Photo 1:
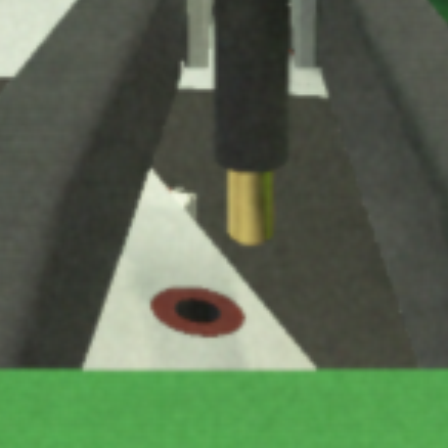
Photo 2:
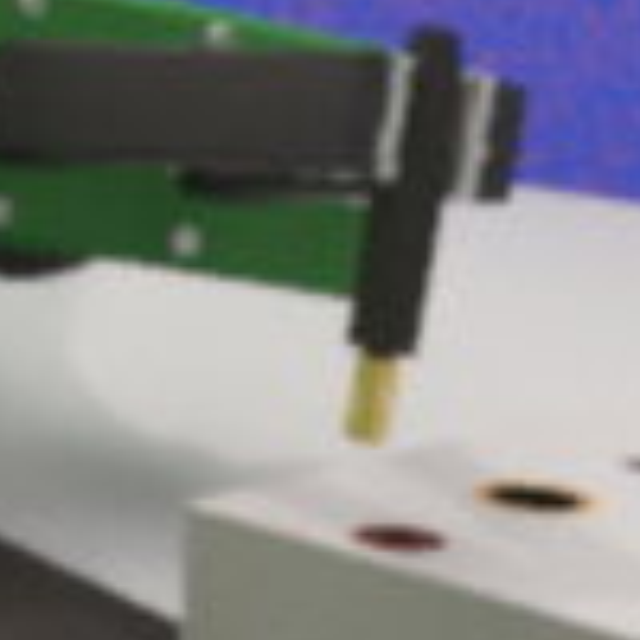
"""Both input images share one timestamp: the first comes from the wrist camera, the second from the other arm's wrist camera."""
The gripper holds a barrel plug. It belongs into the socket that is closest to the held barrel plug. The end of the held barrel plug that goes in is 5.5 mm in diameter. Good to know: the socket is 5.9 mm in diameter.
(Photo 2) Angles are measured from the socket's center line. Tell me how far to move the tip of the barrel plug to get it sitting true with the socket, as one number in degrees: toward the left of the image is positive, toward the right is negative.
-6°
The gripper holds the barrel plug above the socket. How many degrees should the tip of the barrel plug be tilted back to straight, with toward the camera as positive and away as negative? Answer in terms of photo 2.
-9°
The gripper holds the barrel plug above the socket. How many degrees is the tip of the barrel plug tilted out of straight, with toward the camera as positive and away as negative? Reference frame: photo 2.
+9°
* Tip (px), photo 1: (251, 237)
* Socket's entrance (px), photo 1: (197, 311)
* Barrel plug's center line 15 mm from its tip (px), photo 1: (251, 124)
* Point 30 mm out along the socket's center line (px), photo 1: (238, 84)
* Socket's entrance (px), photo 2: (398, 538)
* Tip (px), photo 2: (364, 442)
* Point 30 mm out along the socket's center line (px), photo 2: (416, 293)
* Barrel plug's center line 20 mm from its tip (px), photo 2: (393, 277)
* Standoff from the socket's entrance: 11.7 mm
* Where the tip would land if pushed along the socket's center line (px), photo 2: (357, 537)
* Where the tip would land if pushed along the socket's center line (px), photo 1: (235, 323)
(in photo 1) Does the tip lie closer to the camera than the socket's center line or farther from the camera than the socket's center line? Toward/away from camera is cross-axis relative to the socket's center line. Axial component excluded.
Closer
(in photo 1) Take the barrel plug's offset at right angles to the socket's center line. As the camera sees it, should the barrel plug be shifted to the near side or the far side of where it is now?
the far side
